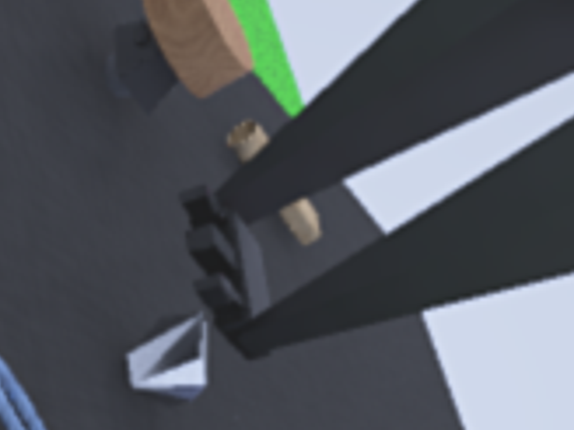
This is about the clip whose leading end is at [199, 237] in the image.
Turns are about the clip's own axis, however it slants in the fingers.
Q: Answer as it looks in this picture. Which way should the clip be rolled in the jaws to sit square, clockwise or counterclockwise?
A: Counterclockwise
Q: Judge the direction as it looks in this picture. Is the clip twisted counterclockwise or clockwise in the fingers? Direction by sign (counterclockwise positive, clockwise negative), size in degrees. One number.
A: -12
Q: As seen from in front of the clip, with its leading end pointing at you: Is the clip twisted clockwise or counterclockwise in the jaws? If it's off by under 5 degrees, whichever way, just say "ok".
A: Clockwise
